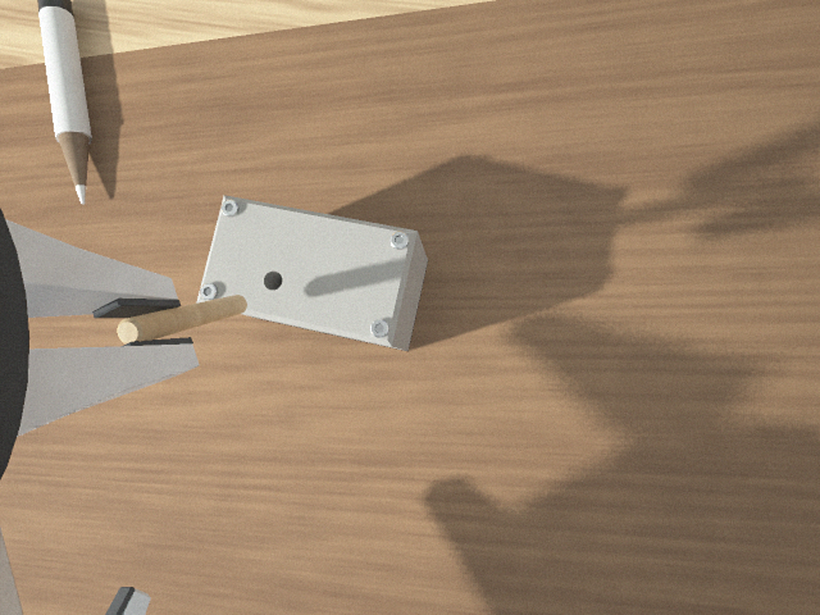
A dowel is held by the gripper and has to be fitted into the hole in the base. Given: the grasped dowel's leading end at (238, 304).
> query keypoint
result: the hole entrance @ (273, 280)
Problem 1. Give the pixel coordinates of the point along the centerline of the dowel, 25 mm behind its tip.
(201, 313)

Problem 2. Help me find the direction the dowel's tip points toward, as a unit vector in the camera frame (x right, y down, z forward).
[0.15, -0.13, 0.98]

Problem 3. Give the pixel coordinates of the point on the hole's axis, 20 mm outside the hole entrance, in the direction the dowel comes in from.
(251, 271)

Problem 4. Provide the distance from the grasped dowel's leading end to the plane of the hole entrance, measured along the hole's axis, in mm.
12.6

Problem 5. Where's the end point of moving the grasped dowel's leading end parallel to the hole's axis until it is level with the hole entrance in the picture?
(253, 308)

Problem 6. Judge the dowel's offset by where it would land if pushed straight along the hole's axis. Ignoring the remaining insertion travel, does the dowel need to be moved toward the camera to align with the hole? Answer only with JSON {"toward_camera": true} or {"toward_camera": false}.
{"toward_camera": true}

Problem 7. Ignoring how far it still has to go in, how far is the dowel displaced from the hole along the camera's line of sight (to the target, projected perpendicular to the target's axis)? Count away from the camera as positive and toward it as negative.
+3.6 mm

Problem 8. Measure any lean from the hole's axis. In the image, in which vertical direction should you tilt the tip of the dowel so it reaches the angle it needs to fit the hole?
Down
